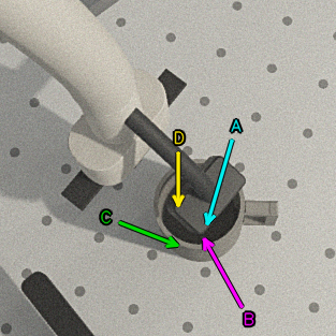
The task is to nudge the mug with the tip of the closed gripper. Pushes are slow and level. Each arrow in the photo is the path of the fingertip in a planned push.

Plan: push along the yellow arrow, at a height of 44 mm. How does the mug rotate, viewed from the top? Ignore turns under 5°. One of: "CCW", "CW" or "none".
CCW
